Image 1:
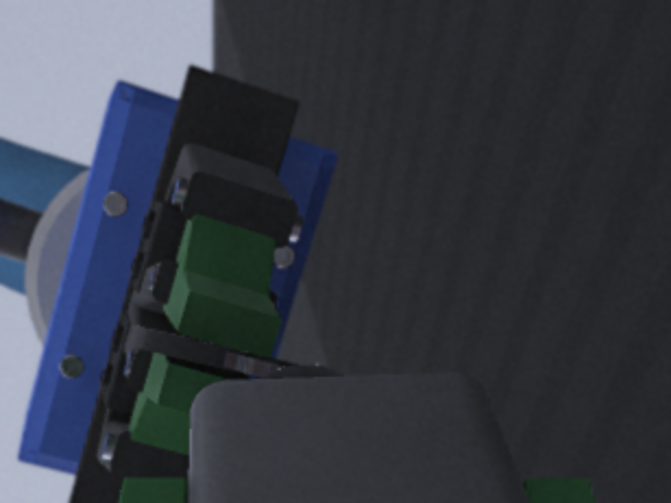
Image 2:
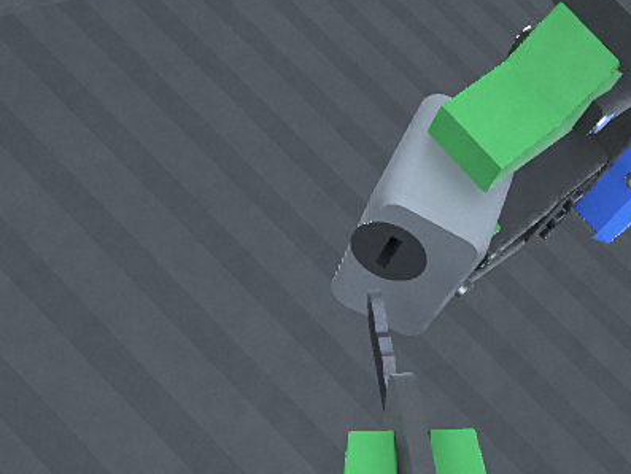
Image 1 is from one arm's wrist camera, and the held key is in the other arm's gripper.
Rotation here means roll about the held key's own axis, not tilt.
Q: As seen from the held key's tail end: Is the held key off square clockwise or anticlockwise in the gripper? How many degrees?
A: 2° clockwise
